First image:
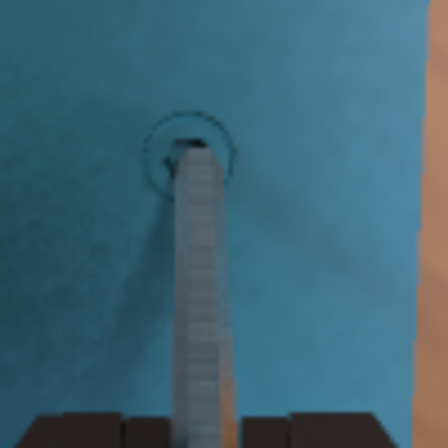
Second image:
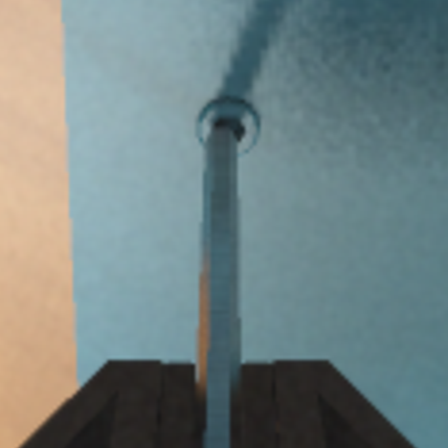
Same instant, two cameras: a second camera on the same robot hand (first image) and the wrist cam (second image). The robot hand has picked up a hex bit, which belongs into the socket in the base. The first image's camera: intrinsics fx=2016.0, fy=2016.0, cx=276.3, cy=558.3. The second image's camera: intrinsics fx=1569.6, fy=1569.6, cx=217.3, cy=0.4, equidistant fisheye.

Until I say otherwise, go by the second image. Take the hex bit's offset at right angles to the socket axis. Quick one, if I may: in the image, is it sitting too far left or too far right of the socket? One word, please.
left

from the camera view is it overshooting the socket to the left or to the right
to the left

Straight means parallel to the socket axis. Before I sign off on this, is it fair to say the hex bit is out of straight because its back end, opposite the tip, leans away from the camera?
No

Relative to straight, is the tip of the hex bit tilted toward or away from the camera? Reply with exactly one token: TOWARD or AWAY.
AWAY

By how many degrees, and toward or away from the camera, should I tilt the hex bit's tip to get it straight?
3 degrees, toward the camera.
